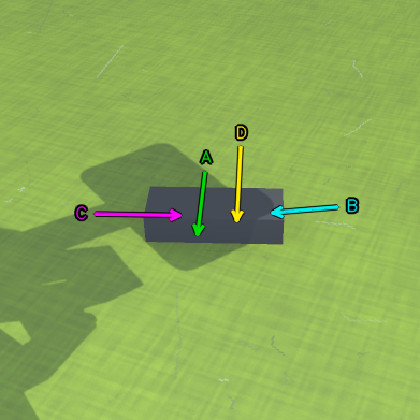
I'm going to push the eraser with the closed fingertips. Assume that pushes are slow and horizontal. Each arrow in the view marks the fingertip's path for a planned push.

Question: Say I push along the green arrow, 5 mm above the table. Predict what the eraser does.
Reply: It slides, and turns counterclockwise by about 40° (seen from above).
